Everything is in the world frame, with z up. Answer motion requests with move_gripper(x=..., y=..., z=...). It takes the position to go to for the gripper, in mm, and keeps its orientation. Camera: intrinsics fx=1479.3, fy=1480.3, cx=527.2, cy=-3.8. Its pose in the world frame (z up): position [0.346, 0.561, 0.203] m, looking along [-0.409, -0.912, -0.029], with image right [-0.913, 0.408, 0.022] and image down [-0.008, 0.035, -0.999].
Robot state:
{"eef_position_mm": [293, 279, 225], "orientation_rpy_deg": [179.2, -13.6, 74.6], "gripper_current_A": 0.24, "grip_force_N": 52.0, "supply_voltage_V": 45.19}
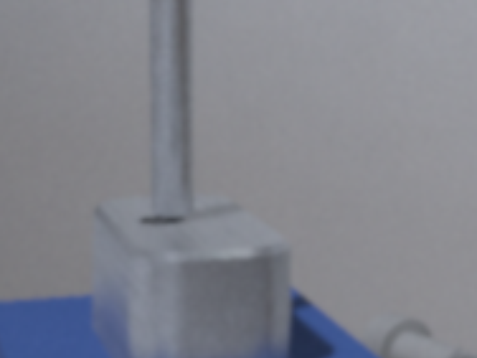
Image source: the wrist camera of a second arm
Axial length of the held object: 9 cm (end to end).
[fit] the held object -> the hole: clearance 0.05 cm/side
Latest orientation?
[179.2, -13.6, 74.6]
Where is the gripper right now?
[293, 279, 225]
